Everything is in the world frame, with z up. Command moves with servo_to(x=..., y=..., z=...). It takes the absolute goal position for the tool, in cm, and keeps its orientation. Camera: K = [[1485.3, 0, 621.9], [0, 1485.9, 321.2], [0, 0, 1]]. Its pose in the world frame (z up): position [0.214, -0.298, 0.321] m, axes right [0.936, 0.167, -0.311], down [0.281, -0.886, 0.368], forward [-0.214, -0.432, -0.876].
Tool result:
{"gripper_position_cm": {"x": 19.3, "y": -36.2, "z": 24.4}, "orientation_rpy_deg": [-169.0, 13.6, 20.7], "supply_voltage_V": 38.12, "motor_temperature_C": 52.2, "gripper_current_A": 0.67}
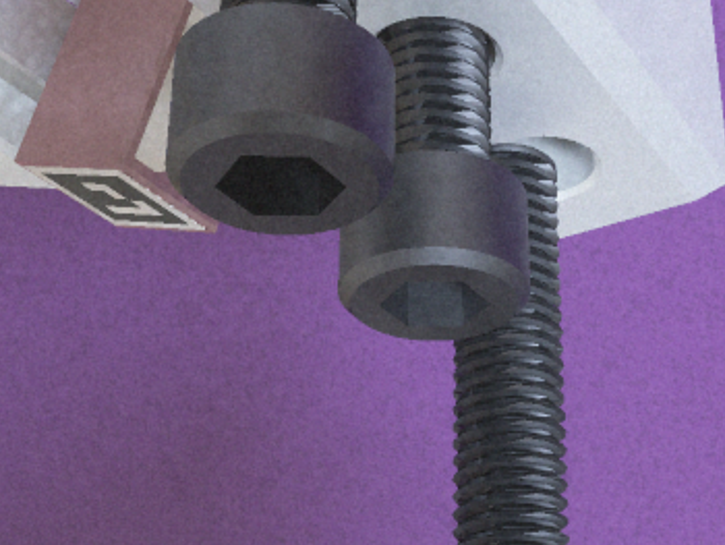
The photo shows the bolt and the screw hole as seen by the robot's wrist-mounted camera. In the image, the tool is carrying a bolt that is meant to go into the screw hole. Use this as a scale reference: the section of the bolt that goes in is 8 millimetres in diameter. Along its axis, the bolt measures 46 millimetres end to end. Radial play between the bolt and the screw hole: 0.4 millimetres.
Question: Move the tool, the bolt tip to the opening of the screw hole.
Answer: servo_to(x=19.4, y=-36.4, z=23.8)
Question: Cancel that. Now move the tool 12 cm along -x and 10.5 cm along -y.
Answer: servo_to(x=7.3, y=-46.7, z=24.4)
